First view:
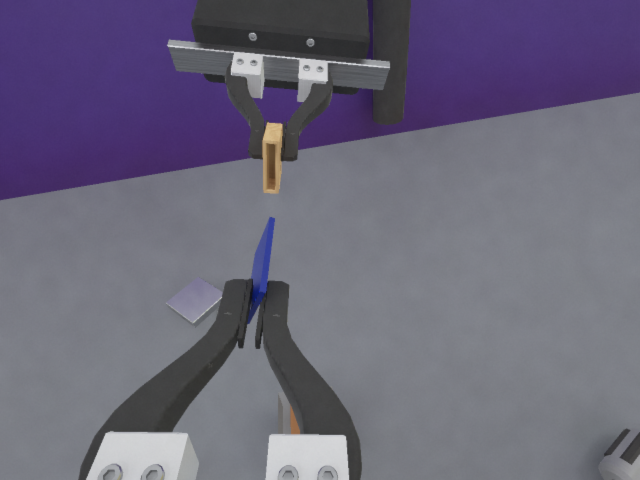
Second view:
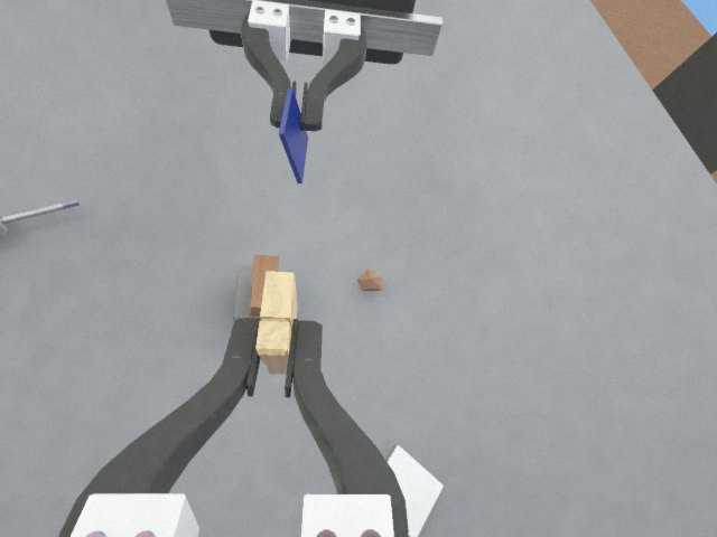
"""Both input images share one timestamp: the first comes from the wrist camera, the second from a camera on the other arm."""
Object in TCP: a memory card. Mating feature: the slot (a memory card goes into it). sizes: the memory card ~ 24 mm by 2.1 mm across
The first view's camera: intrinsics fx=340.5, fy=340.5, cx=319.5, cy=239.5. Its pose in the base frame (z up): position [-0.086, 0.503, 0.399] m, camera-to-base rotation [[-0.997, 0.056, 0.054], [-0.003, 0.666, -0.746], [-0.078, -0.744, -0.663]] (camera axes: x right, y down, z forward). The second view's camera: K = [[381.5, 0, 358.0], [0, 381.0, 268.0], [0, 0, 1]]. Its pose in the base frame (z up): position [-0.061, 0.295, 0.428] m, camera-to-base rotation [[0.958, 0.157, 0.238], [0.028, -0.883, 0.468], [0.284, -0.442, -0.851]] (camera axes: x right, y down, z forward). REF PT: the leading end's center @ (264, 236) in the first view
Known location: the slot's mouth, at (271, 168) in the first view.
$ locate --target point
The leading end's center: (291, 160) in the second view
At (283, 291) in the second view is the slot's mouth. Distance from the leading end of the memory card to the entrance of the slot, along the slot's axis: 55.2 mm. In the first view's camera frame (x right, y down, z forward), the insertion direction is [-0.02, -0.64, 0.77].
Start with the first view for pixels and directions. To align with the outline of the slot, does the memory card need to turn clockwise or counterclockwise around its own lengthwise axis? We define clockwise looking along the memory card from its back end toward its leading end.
Counterclockwise

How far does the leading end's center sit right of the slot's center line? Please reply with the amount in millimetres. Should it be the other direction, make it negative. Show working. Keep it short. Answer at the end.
Leading end at (264, 236), slot at (271, 168)
Gap along the axis ≈ 55.2 mm
Pushed straight in, it lands at (275, 169)
Its miss has a component of 4.5 px right
Scale that way ≈ 1.95 px/mm
Offset = 4.5 / 1.95 = 2.3 mm
Final answer: 2.3

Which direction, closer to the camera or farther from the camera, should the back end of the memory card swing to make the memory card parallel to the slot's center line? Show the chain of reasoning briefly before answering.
If it were straight, the memory card would be seen about 40° from end-on
It's seen about 50° from end-on
Its back end leans 50 - 40 = 10° farther from the camera, so its leading end points closer to the camera
Final answer: Closer

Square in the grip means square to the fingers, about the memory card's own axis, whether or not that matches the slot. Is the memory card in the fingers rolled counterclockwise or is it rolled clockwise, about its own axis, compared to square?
Clockwise
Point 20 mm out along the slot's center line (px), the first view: (267, 188)
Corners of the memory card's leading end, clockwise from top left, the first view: (269, 216), (275, 217), (259, 254), (254, 253)
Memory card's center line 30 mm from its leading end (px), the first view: (254, 303)
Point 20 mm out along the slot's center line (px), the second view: (288, 238)
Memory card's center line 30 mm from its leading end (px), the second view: (298, 116)
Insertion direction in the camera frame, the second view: [-0.01, 0.90, -0.44]
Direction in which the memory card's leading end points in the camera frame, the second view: [0.00, 0.81, -0.59]
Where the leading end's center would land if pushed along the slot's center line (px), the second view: (276, 291)
